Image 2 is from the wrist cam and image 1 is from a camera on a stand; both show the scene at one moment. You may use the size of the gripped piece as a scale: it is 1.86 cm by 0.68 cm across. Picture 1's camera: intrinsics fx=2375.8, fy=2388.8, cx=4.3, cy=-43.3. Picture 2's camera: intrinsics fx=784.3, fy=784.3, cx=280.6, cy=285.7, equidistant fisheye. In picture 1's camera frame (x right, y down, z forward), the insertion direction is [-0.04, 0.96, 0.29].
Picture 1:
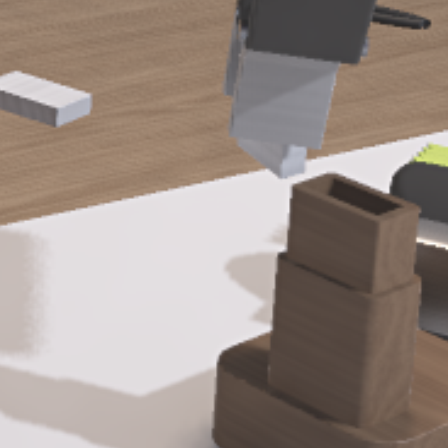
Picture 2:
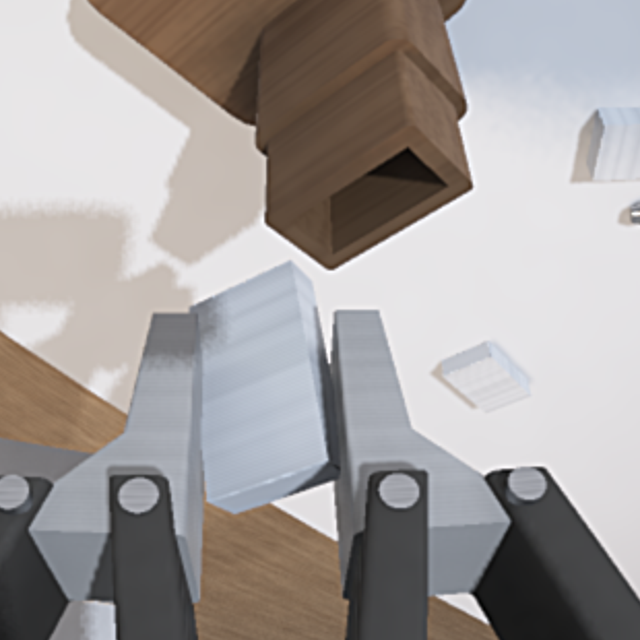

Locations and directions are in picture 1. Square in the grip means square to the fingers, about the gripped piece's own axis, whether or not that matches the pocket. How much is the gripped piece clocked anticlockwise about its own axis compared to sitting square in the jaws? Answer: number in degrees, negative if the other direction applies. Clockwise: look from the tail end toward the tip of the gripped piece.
30
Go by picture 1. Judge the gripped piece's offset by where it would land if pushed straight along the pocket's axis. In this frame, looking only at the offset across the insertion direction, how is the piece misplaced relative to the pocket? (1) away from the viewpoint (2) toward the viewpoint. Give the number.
1
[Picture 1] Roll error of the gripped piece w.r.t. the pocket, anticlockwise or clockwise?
Clockwise
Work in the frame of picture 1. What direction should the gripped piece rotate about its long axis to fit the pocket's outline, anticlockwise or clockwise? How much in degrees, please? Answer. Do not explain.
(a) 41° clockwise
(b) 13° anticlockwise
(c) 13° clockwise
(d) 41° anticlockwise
b
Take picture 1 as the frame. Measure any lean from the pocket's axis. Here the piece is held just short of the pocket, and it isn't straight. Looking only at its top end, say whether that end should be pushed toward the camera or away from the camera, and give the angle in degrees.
Away from the camera, 9°
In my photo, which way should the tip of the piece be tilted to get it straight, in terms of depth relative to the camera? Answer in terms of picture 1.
Toward the camera
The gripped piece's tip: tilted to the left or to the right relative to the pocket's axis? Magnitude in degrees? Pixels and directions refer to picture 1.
2° right
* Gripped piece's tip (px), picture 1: [271, 159]
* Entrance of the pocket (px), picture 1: [355, 196]
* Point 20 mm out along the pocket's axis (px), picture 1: [362, 114]
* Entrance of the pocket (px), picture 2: [367, 204]
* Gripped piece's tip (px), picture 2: [249, 292]
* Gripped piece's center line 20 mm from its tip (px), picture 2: [265, 405]
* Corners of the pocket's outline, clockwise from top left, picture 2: [288, 222], [407, 146], [448, 186], [332, 255]
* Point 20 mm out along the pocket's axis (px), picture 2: [377, 318]
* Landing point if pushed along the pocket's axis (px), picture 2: [250, 285]
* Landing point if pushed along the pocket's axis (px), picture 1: [270, 165]
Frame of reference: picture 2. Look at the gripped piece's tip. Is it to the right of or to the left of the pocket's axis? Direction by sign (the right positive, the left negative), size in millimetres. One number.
-17.6
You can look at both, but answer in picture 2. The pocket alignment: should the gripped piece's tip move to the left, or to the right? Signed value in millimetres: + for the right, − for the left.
17.6
